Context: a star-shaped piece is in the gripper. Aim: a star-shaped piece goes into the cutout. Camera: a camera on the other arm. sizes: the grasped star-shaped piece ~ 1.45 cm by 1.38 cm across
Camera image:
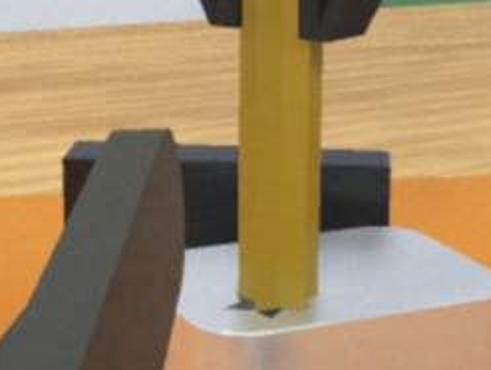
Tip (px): (278, 300)
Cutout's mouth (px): (265, 302)
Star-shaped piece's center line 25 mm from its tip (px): (280, 167)
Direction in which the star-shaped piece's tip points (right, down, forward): [-0.05, 0.95, 0.29]
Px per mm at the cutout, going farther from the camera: 1.9
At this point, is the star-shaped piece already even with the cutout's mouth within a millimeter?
Yes
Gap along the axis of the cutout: 0.1 mm
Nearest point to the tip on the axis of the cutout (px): (265, 302)
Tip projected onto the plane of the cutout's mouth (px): (278, 300)
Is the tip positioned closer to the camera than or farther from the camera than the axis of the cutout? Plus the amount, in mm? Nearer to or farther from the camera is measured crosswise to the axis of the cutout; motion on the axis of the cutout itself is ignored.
1.1 mm farther
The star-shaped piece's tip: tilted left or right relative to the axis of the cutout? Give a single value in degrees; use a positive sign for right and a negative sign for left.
0
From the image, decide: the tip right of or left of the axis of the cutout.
Right
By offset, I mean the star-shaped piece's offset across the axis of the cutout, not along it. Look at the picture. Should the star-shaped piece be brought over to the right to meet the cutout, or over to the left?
left
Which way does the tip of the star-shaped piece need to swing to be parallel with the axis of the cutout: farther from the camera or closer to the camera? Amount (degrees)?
0 degrees
